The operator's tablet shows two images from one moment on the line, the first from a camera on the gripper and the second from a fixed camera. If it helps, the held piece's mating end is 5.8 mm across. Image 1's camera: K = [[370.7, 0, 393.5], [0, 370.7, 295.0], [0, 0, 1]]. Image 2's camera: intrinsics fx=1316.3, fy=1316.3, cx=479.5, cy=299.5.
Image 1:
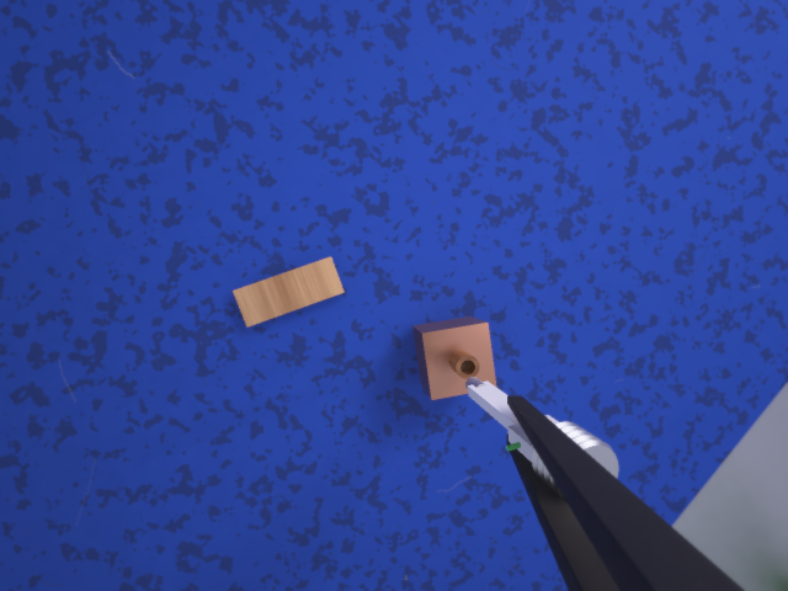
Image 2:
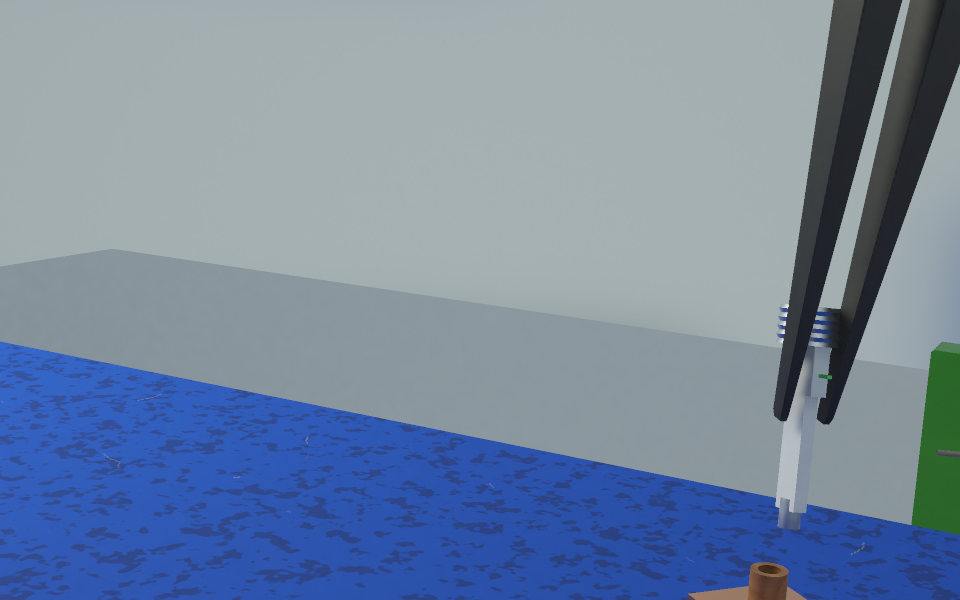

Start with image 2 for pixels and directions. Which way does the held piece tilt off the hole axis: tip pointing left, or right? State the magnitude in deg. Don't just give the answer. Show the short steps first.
Tip at (788, 528)
30 mm back along its center line: (800, 415)
If it were straight, that would be at (799, 418)
The difference has a component of 1.0 px right
At about 3.94 px/mm, that's 1.0 / 3.94 = 0.3 mm
Its rear end leans asin(0.3 / 30) = 1° that way, so its tip points left
So: left, 1°

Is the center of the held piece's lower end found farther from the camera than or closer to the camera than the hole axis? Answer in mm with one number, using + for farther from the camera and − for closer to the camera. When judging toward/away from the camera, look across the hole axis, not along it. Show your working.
Image 2: tip at (788, 528), hole at (769, 569)
Image 1: tip at (471, 383), hole at (467, 367)
Let g be the gap along the axis, d the offset away from image 2's camera, and s the offset to the right in image 2
s ≈ 3.9 mm
In image 2 it looks 11.4 mm out along the axis: 0.93 g + 0.37 d = 11.4
In image 1 it looks 4.8 mm out along the axis: 0.38 g + 0.91 d + 0.17 s = 4.8
Solving: g = 12.5 mm, d = -0.7 mm
So: -0.7

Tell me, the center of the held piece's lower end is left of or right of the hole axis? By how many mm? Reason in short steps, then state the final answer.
Tip at (788, 528), hole at (769, 569)
Gap along the axis ≈ 12.5 mm
Pushed straight in, it lands at (784, 572)
Its miss has a component of 15.1 px right
Scale that way ≈ 3.87 px/mm
Offset = 15.1 / 3.87 = 3.9 mm
So: right, 3.9 mm

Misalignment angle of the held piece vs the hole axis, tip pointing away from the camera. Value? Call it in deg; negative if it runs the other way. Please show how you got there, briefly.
Tip at (788, 528)
30 mm back along its center line: (800, 415)
If it were straight, that would be at (799, 418)
The difference has a component of 5.4 px farther from the camera
At about 0.99 px/mm, that's 5.4 / 0.99 = 5.5 mm
Its rear end leans asin(5.5 / 30) = 11° that way, so its tip points closer to the camera
So: -11
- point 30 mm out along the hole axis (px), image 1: (495, 388)
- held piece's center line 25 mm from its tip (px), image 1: (508, 412)
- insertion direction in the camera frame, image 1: [-0.11, -0.05, 0.99]
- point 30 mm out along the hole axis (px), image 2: (779, 461)
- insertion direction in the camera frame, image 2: [-0.05, 0.98, 0.19]
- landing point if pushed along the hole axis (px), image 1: (462, 375)

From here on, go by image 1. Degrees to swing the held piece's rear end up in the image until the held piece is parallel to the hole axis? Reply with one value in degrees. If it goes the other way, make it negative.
5
